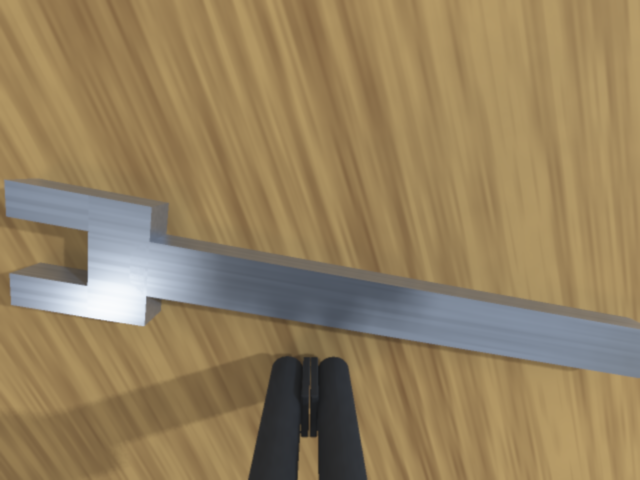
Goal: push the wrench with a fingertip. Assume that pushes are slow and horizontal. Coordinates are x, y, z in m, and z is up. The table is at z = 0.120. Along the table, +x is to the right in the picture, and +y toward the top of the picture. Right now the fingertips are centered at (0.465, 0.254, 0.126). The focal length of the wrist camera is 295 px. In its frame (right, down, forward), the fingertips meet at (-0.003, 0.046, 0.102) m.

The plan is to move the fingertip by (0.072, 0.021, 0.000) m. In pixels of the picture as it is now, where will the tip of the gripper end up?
(525, 318)

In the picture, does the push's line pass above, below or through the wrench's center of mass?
Below it

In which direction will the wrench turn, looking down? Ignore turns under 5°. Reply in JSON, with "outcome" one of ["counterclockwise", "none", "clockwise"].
{"outcome": "counterclockwise"}

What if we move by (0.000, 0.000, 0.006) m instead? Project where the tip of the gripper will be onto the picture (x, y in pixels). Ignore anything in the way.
(309, 388)

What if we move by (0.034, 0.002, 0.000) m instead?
(408, 367)

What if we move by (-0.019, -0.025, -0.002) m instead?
(260, 431)
